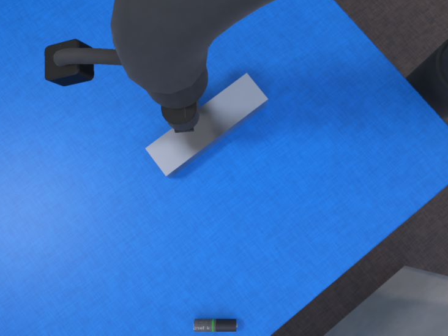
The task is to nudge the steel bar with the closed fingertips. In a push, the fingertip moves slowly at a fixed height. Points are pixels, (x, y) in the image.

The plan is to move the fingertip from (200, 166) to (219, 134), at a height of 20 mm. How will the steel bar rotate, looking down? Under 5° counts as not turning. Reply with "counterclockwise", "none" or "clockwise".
none
